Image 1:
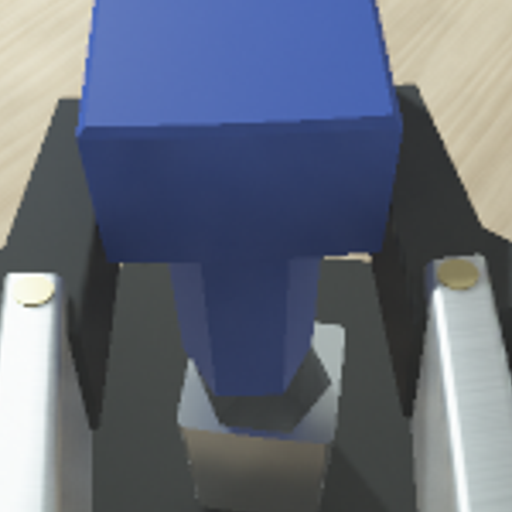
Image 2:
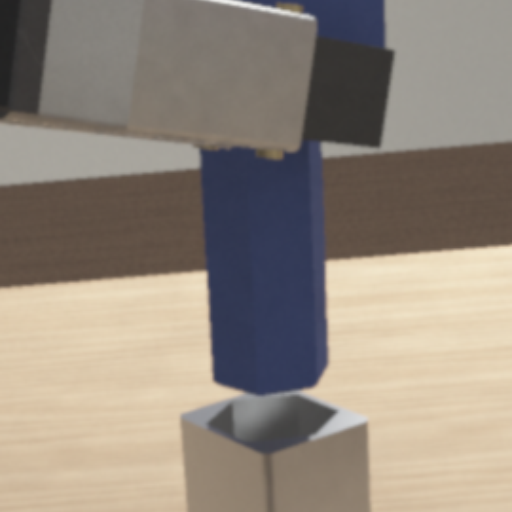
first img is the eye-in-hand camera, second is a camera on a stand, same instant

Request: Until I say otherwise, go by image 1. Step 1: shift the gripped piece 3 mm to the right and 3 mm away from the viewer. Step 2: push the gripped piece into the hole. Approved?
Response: No. That move goes the wrong way. Turn the gripped piece 10° clockwise, as seen from its rear end. Shift the gripped piece 3 mm to the right and 3 mm toward the viewer. Then push it straight in.
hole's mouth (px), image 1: [263, 376]
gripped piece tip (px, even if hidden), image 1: [247, 348]
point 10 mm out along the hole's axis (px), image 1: [263, 357]
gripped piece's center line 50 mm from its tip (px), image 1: [242, 214]
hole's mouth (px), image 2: [272, 417]
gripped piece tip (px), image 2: [271, 378]
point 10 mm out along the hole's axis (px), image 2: [269, 372]
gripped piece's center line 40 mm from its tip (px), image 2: [262, 190]
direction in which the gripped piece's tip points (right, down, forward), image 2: [0.08, 0.94, 0.34]
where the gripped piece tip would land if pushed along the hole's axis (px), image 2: [273, 409]
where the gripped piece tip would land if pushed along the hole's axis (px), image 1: [248, 362]
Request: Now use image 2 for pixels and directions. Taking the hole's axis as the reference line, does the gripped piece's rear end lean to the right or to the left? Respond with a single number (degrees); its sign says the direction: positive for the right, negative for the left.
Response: 1
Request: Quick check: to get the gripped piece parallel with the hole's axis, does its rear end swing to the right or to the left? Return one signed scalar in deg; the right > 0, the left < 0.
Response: -1
